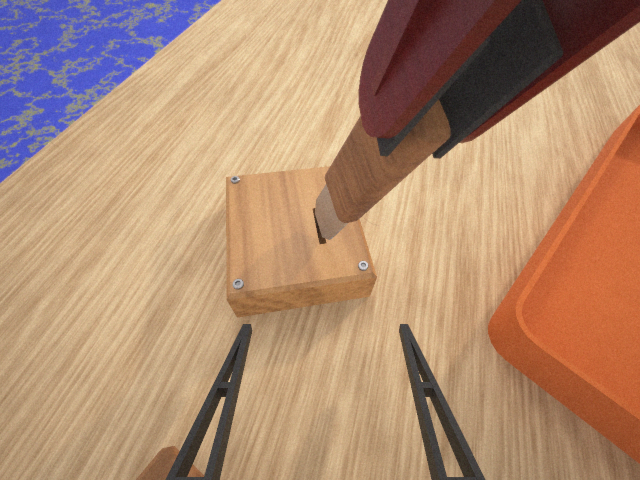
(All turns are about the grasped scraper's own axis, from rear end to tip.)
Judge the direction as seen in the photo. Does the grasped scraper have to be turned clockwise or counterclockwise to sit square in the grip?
clockwise
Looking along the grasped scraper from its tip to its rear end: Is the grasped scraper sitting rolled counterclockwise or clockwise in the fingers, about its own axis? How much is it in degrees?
clockwise, 10°
